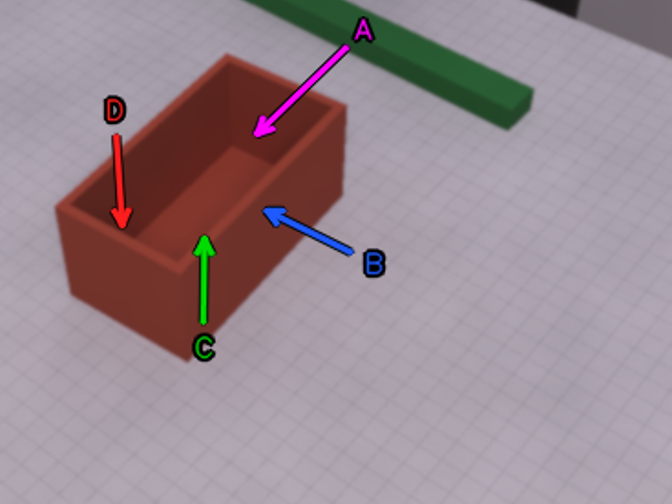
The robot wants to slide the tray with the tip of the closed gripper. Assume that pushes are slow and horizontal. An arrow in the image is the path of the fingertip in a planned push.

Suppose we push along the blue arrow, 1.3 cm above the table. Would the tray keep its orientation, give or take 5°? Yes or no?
No
